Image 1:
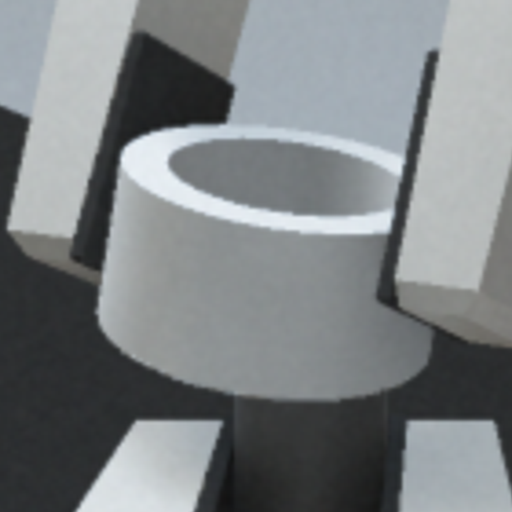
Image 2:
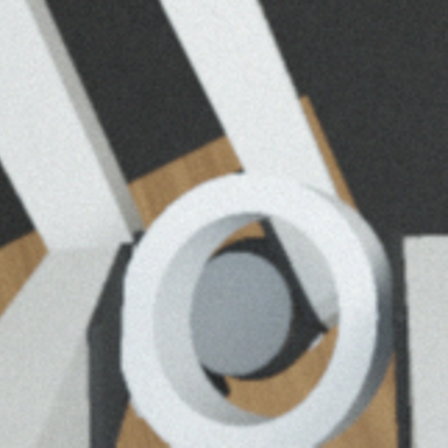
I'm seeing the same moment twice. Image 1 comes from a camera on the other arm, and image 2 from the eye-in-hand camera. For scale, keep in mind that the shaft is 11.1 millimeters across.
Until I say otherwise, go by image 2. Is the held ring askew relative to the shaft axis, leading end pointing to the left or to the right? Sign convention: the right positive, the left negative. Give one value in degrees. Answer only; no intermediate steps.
10.5
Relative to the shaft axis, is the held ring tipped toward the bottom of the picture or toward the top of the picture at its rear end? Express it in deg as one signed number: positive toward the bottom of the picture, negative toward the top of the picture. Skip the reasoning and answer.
-0.7
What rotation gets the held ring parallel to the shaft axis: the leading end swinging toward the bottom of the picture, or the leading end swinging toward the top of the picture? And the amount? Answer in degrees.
Up, 0.7°
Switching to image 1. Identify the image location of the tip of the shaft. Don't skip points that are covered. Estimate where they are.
[311, 372]
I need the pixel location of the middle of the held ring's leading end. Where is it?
[264, 330]
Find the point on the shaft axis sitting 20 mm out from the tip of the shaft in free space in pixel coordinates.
[314, 88]
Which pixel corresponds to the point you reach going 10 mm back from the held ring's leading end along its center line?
[285, 195]
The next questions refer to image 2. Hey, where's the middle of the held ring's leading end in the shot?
[276, 314]
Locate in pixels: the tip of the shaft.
[235, 312]
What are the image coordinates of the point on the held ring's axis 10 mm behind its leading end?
[249, 315]
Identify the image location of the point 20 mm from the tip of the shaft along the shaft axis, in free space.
[214, 318]
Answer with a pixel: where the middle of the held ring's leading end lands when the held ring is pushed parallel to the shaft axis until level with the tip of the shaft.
[278, 313]
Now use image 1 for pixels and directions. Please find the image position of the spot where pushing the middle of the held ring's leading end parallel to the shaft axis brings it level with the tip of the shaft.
[264, 363]
